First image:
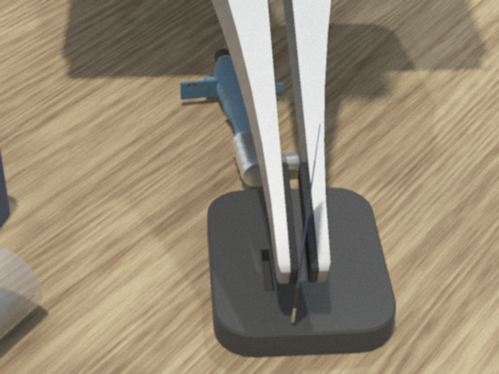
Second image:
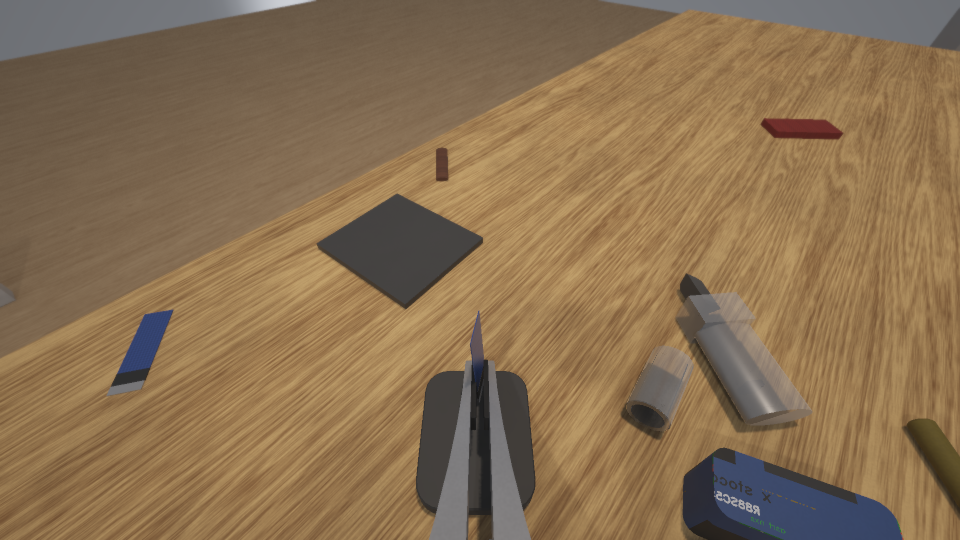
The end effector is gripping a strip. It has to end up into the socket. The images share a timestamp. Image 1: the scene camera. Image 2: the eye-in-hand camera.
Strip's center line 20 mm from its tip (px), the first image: [305, 230]
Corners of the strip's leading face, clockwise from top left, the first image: [296, 282], [299, 283], [293, 322], [291, 322]
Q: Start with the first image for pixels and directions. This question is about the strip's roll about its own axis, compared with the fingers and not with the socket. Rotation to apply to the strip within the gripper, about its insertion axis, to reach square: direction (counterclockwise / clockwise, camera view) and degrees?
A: counterclockwise, 12°
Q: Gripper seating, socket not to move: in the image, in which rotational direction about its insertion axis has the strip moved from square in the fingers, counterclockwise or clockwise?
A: Clockwise
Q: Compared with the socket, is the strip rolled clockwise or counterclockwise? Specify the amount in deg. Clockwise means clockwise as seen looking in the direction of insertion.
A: 12° clockwise
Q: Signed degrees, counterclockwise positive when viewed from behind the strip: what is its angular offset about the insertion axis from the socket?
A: -12
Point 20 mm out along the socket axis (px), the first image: [270, 200]
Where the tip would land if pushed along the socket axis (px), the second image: [482, 389]
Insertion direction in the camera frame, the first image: [-0.02, 0.78, 0.63]
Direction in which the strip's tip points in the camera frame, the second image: [0.06, 0.67, 0.74]
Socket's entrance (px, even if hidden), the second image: [495, 419]
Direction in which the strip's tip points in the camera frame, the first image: [-0.07, 0.79, 0.61]
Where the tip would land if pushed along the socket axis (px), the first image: [295, 305]
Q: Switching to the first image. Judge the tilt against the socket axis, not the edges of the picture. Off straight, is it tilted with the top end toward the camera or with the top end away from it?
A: Top away
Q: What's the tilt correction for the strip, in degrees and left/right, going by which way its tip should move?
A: 3° right
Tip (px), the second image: [482, 388]
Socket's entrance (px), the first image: [267, 269]
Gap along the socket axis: 0.1 cm
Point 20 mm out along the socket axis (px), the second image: [497, 394]
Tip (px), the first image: [295, 302]
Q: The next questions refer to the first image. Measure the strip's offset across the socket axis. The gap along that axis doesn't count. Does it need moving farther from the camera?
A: Yes.
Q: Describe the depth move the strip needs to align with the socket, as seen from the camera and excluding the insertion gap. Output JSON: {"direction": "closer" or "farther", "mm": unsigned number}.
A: {"direction": "farther", "mm": 11}
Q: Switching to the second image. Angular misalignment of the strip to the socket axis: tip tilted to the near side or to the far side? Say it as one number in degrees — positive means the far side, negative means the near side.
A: +2
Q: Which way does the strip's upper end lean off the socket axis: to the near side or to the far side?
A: Near side
